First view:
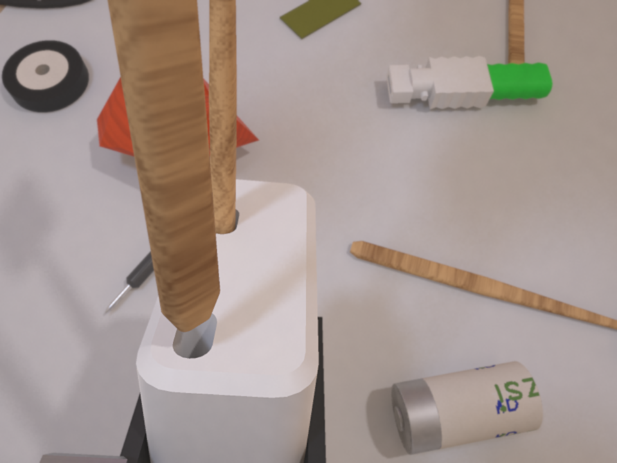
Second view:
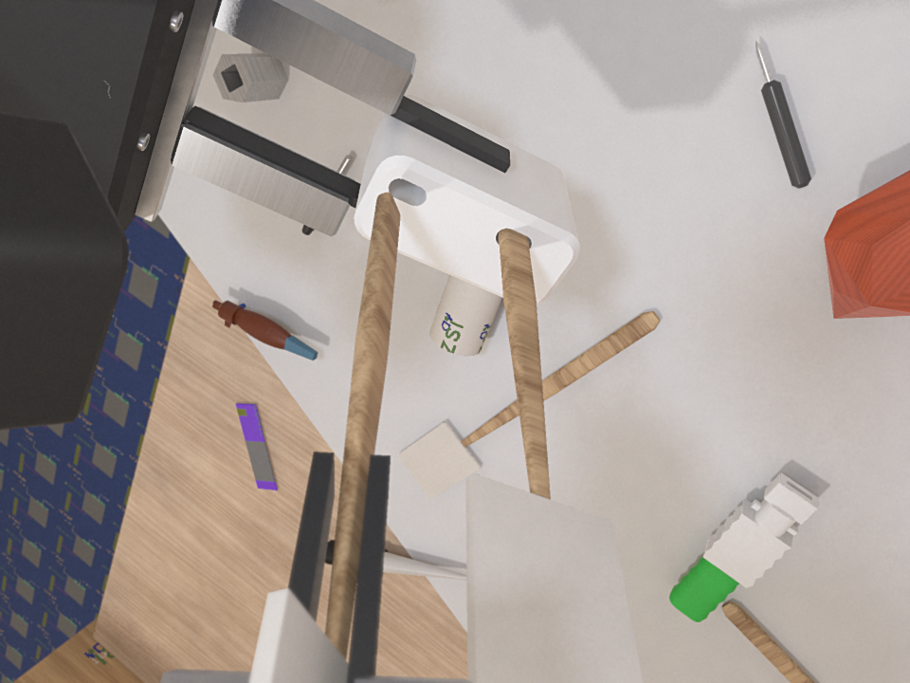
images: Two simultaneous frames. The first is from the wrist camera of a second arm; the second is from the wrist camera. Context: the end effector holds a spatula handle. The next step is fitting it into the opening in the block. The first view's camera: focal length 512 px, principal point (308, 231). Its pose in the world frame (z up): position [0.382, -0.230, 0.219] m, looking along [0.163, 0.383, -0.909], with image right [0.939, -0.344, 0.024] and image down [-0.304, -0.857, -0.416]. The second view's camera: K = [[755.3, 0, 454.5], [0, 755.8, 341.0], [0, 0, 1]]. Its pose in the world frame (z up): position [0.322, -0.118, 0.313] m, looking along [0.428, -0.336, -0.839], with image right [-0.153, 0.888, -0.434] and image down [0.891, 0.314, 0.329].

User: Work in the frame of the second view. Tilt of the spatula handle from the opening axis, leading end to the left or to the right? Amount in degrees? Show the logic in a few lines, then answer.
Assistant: Leading end at (389, 201)
50 mm back along its center line: (375, 314)
If it were straight, that would be at (372, 324)
The difference has a component of 2.4 px to the right
At about 4.99 px/mm, that's 2.4 / 4.99 = 0.5 mm
Its tail end leans asin(0.5 / 50) = 1° that way, so its leading end points to the left
Answer: 1° left

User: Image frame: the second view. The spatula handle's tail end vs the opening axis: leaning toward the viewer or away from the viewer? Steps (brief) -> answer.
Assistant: Leading end at (389, 201)
50 mm back along its center line: (375, 314)
If it were straight, that would be at (372, 324)
The difference has a component of 9.9 px toward the viewer
At about 3.88 px/mm, that's 9.9 / 3.88 = 2.6 mm
Its tail end leans asin(2.6 / 50) = 3° that way, so its leading end points away from the viewer
Answer: toward

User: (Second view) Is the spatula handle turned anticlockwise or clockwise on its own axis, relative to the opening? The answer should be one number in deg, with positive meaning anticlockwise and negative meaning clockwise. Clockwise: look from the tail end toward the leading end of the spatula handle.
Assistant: -44

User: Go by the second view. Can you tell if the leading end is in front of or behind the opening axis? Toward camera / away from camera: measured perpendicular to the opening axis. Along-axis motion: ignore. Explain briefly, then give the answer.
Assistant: The second view: leading end at (389, 201), opening at (407, 192)
The first view: leading end at (193, 320), opening at (195, 332)
Let g be the gap along the axis, d the offset away from the second view's camera, and s the offset to the right in the second view
s ≈ -4.3 mm
In the second view it looks 2.7 mm out along the axis: 0.48 g + 0.88 d + 0.02 s = 2.7
In the first view it looks 1.7 mm out along the axis: 0.7 g + 0.08 d + 0.71 s = 1.7
Solving: g = 6.9 mm, d = -0.6 mm
Answer: in front

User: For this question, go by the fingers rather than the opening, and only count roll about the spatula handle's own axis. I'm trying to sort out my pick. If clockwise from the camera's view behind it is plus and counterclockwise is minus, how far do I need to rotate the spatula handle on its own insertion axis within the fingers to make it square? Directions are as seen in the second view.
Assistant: 24°

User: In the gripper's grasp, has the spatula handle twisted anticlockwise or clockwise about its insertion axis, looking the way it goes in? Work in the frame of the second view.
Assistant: Anticlockwise
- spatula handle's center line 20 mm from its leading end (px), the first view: (178, 199)
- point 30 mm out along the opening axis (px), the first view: (187, 159)
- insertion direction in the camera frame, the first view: [-0.09, 0.82, 0.56]
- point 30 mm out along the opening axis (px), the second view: (400, 256)
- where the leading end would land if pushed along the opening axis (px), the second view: (391, 188)
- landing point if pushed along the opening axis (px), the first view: (195, 354)

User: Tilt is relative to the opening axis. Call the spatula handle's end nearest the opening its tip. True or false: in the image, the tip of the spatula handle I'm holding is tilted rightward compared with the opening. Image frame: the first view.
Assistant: True
